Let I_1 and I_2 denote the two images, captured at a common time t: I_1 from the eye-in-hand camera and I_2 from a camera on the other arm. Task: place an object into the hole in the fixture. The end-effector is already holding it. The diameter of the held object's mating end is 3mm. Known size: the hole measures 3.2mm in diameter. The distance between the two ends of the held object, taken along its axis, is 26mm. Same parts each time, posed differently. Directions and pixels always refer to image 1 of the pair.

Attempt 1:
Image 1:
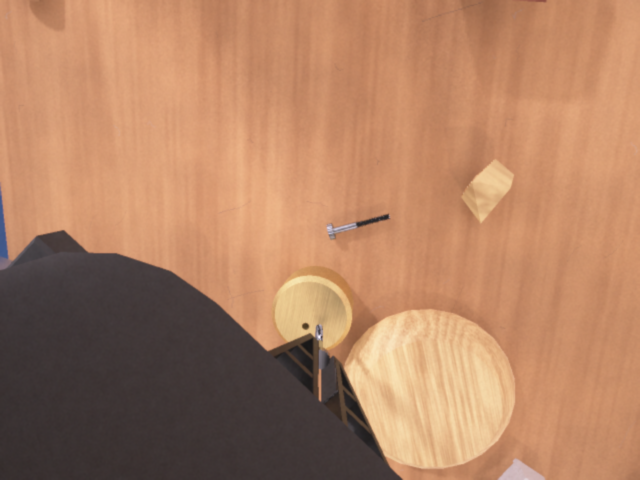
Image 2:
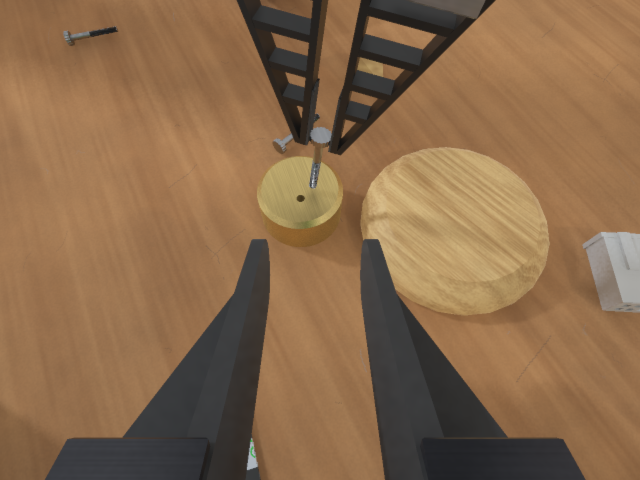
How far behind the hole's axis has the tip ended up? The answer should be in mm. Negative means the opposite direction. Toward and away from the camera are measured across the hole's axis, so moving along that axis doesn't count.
-3

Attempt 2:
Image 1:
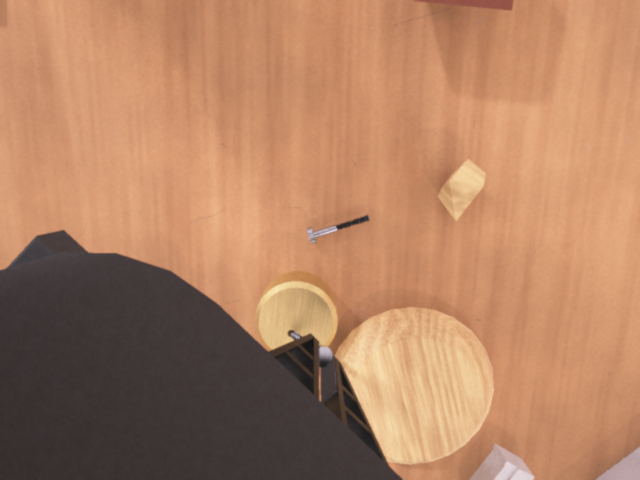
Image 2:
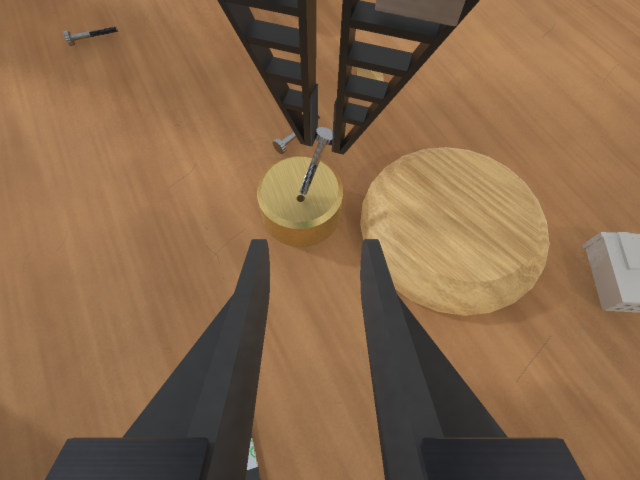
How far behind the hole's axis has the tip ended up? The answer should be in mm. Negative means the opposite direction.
-1
